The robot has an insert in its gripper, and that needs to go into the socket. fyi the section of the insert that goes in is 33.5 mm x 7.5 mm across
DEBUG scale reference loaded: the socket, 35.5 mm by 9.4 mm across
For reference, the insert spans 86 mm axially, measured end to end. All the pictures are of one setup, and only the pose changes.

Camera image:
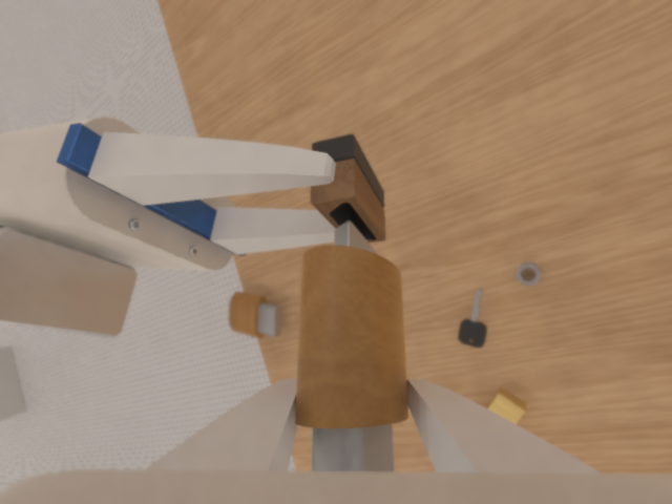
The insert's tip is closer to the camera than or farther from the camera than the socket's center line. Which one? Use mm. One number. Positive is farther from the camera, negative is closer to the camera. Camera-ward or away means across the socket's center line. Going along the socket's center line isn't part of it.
0
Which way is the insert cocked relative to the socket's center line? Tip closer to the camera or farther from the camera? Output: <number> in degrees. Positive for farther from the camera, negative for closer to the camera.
0
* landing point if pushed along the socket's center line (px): (354, 224)
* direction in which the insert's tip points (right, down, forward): [0.01, -0.95, 0.33]

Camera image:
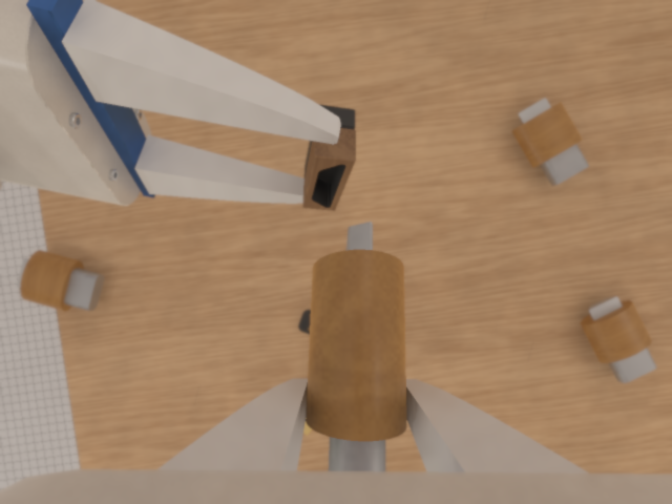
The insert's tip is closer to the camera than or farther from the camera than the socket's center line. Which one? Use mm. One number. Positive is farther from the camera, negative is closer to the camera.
-13
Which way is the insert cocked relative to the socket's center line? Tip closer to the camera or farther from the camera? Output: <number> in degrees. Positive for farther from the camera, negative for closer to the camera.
-5
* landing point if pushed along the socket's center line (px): (357, 170)
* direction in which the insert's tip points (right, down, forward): [0.03, -0.97, 0.25]

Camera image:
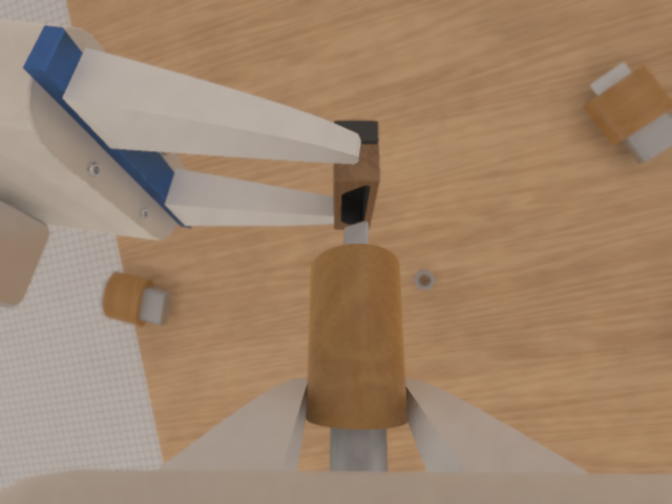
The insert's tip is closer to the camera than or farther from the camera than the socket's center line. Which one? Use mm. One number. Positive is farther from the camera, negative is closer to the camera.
0
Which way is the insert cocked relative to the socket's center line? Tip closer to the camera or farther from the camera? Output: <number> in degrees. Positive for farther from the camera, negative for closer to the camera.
0
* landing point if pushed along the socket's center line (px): (353, 209)
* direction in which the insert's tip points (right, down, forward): [0.01, -0.95, 0.33]

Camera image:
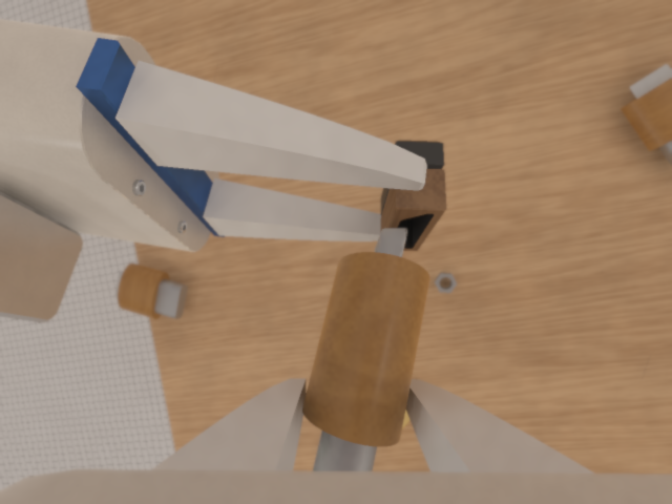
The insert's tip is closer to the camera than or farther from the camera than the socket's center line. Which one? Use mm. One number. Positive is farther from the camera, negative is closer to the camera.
-1
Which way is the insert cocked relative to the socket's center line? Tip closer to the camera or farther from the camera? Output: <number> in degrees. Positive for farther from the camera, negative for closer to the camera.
-1
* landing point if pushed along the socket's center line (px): (389, 232)
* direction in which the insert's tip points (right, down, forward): [0.24, -0.94, 0.23]

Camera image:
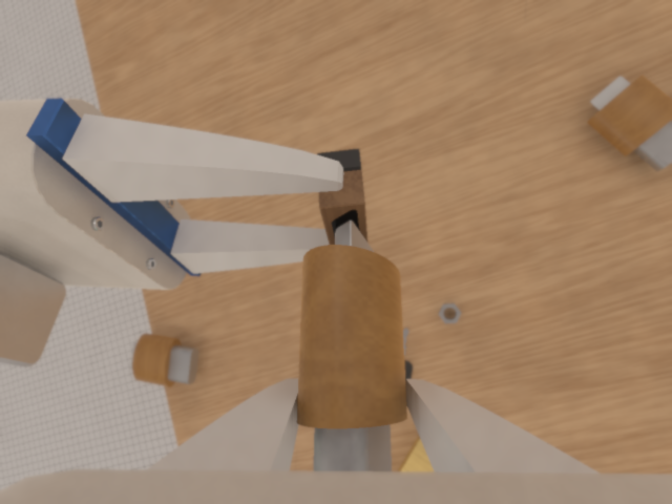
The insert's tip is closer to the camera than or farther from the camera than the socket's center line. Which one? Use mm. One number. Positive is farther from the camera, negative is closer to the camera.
-3
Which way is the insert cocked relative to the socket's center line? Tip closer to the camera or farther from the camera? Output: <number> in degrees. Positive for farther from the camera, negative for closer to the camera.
-7
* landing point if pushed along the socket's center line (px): (353, 231)
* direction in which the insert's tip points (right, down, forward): [0.01, -0.95, 0.33]

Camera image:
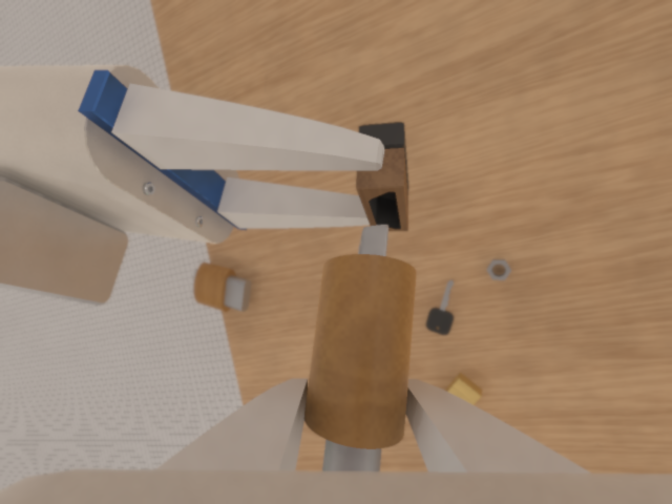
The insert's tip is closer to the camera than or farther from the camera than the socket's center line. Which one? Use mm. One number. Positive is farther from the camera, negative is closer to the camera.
-5
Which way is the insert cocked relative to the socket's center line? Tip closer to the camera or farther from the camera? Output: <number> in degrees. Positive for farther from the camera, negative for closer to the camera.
-4
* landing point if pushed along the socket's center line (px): (372, 207)
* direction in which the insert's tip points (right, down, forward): [0.12, -0.97, 0.21]

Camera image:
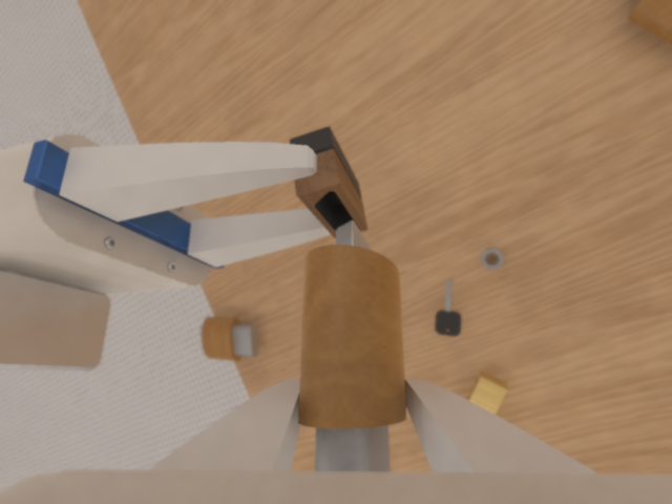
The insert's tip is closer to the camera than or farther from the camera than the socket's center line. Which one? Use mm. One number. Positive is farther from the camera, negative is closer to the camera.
-1
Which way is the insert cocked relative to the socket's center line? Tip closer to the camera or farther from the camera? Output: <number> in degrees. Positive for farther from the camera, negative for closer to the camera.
-1
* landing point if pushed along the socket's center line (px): (349, 212)
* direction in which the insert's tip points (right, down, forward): [0.01, -0.95, 0.33]
